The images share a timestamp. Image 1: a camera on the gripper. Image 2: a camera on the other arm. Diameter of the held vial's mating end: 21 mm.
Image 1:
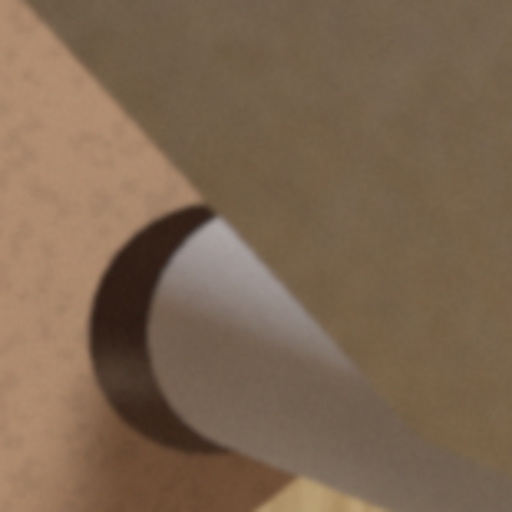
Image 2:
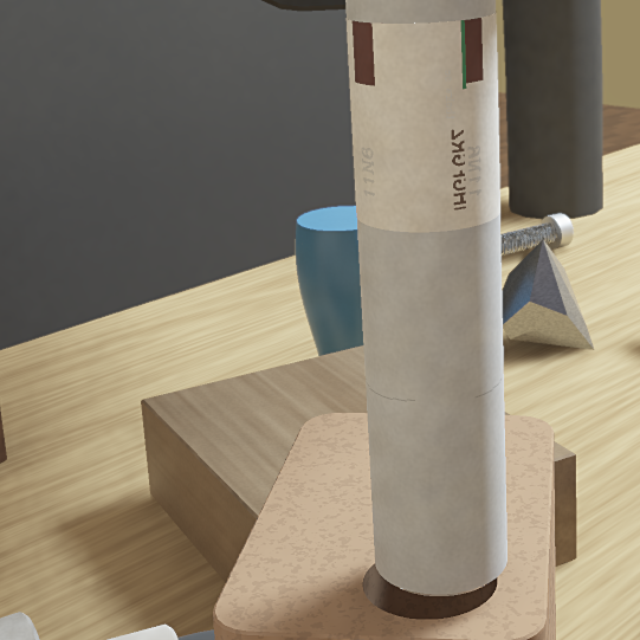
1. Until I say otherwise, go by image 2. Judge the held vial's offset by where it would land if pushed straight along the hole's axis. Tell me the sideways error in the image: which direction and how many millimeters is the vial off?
Right, 1.9 mm

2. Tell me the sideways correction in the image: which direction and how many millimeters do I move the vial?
Left, 1.9 mm

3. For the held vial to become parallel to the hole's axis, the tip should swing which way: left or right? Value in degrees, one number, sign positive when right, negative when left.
0

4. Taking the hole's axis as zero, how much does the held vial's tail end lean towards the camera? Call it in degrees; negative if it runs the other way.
0
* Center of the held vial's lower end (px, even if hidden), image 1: (267, 326)
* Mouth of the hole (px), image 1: (222, 331)
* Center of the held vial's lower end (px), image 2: (441, 563)
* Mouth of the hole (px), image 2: (430, 580)
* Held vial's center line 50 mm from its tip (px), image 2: (430, 263)
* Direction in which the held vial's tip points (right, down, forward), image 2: [0.04, 0.96, 0.26]
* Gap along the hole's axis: 3.0 mm
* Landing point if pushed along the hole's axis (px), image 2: (442, 580)
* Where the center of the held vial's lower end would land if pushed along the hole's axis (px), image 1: (238, 315)
